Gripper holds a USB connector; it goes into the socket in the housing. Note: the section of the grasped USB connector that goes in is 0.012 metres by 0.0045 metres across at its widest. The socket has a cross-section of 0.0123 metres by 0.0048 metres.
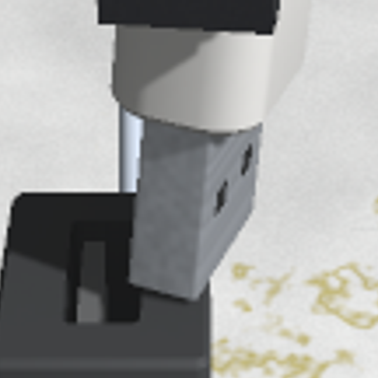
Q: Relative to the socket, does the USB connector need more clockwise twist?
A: No.

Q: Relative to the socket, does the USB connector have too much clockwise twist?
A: Yes.

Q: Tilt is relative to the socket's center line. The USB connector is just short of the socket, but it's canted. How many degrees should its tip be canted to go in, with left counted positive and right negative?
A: -5°

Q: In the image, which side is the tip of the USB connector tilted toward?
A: Left

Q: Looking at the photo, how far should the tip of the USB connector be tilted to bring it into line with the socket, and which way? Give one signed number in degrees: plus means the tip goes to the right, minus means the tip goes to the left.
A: 5°

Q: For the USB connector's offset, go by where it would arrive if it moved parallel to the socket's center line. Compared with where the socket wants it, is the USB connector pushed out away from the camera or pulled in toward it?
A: Pushed out

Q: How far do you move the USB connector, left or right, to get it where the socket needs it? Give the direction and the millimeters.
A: 6 mm left

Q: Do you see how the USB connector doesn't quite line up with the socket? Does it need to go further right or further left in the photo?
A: It needs to go further left.

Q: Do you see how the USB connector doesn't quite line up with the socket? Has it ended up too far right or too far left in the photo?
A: It's ended up too far right.
